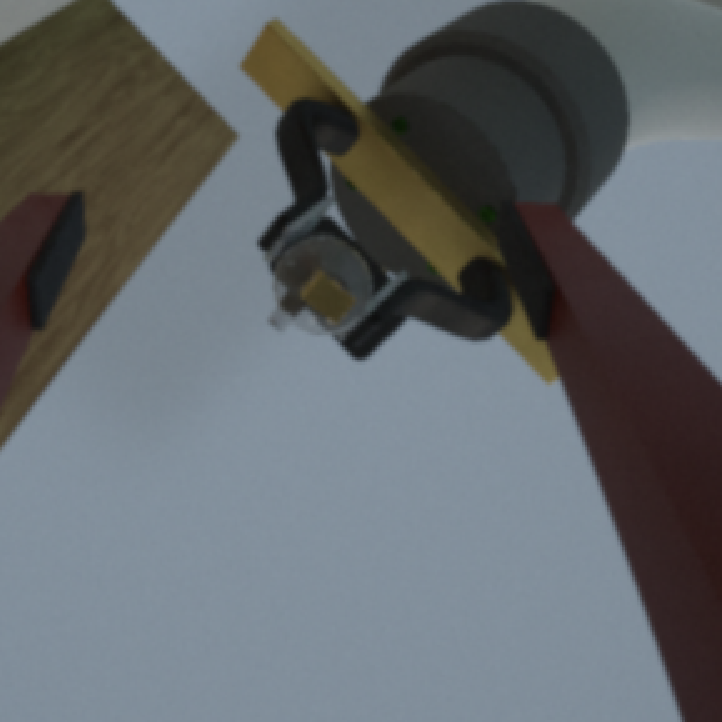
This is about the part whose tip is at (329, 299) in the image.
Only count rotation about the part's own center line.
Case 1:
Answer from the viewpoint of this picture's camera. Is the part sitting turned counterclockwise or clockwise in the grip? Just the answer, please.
Counterclockwise
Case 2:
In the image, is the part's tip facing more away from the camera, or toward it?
Toward
